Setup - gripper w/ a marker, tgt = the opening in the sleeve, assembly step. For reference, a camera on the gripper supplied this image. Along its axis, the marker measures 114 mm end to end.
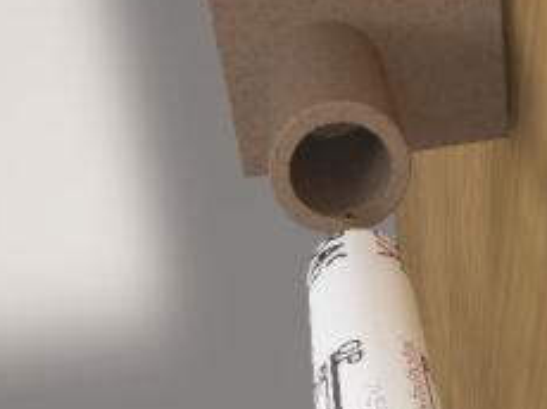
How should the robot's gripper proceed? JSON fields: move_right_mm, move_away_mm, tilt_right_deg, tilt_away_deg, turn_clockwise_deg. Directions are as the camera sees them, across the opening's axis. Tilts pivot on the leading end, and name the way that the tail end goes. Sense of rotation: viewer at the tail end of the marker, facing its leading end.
{"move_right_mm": -0.3, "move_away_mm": -9.5, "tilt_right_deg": 0, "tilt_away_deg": 3, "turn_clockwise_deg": 0}
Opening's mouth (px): (340,171)
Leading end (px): (349,217)
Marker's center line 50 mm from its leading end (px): (369,355)
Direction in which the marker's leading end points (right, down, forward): [-0.06, -0.54, 0.84]
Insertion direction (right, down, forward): [-0.07, -0.57, 0.82]
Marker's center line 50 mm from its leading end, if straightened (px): (372,368)
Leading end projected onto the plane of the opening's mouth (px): (348,217)
